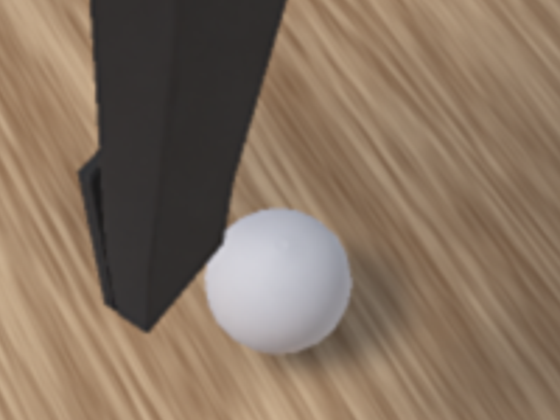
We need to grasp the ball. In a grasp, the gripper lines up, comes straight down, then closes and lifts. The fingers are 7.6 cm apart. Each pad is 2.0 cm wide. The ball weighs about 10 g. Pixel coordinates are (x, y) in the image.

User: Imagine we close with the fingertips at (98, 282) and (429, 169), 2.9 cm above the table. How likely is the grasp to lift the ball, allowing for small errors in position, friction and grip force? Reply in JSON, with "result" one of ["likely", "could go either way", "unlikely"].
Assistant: {"result": "unlikely"}
